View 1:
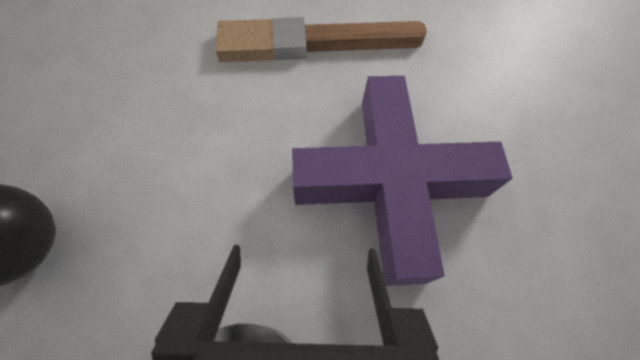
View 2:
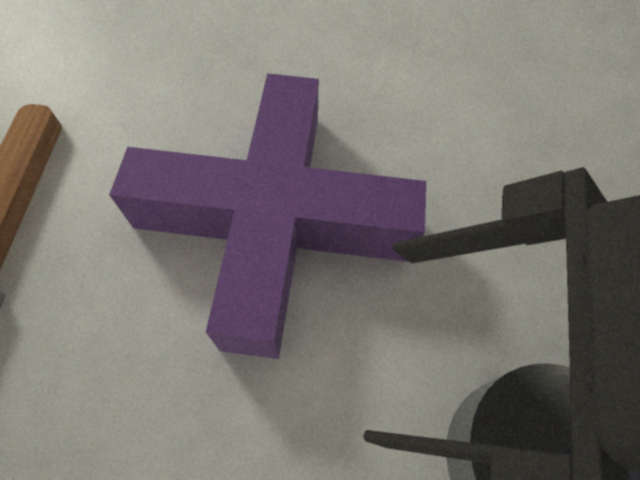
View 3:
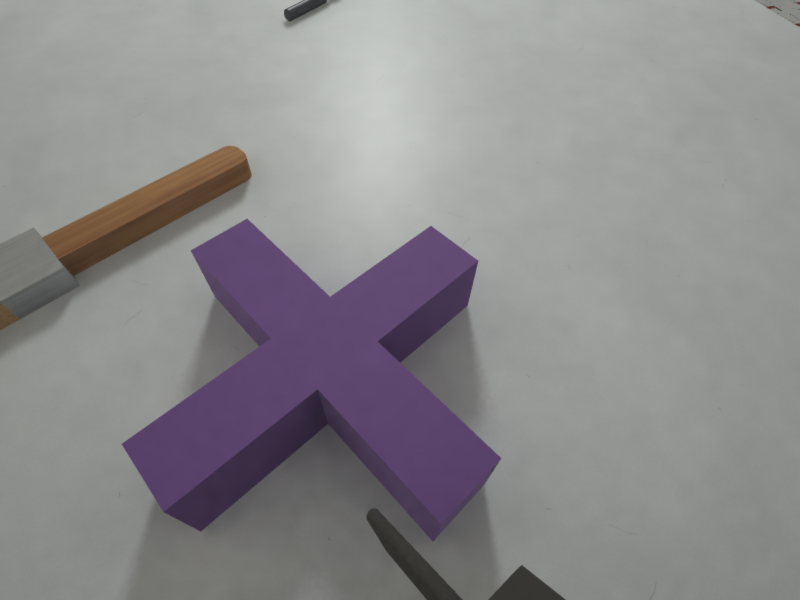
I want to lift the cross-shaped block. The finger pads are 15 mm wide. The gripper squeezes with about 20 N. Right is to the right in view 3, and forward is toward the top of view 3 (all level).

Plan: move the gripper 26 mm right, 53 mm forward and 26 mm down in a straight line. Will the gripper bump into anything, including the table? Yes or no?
Yes
